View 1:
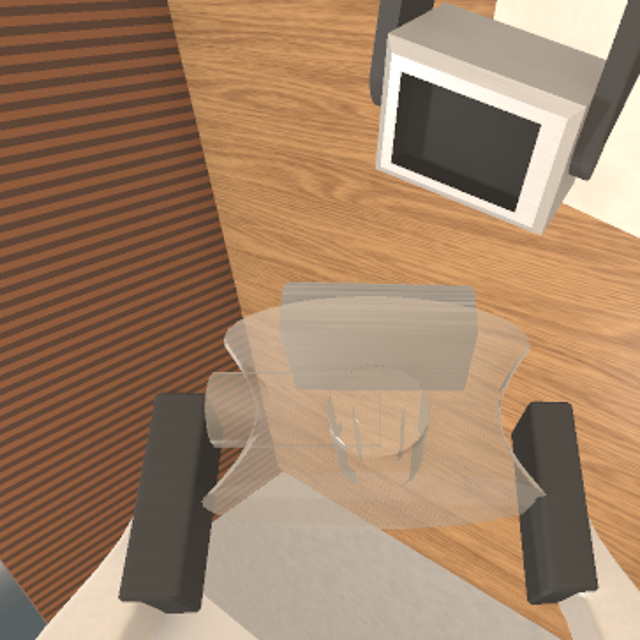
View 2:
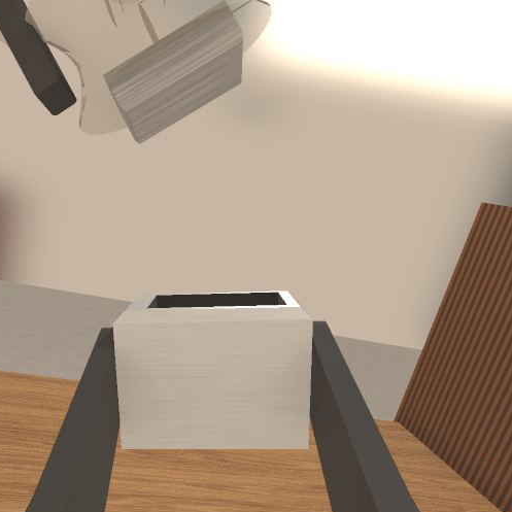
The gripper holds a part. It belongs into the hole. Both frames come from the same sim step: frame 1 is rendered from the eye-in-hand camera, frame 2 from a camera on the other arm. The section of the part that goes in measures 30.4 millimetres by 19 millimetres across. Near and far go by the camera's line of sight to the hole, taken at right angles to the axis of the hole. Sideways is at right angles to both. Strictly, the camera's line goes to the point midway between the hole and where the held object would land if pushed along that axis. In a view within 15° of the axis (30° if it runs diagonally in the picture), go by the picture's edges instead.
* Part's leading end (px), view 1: (381, 316)
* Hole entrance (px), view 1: (460, 145)
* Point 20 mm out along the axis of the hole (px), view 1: (421, 183)
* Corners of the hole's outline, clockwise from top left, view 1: (401, 71), (541, 124), (514, 212), (390, 163)
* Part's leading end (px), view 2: (187, 96)
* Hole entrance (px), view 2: (216, 299)
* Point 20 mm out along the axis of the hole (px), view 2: (215, 212)
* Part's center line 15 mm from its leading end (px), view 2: (157, 41)
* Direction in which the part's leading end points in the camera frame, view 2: [0.47, 0.88, -0.04]
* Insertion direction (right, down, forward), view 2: [0.04, 0.96, 0.28]
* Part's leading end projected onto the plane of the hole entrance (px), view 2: (192, 293)
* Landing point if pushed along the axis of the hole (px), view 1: (475, 203)
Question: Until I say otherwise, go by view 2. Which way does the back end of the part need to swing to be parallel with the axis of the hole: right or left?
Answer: Right
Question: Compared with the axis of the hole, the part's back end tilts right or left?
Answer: Left
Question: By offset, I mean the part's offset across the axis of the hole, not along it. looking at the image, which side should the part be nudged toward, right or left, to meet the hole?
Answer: right
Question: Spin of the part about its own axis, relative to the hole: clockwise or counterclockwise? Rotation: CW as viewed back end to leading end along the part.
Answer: Counterclockwise
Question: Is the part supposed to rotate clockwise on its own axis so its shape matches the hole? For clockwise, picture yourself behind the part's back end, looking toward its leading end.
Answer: Yes
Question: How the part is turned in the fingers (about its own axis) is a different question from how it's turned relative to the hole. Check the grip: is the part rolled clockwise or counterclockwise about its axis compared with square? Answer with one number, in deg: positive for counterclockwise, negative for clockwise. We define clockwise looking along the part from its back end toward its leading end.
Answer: 3
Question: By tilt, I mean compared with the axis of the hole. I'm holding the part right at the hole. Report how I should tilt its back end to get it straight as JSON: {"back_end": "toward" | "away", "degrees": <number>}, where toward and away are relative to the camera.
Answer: {"back_end": "toward", "degrees": 17}
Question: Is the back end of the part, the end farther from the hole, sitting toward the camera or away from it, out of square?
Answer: Away from it
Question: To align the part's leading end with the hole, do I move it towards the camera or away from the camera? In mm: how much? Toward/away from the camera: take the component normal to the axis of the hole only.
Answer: 11 mm towards
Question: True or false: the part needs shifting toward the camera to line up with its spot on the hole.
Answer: True
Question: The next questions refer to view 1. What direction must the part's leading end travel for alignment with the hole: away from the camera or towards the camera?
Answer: Towards
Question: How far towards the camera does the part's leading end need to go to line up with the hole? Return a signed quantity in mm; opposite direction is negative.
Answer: 7
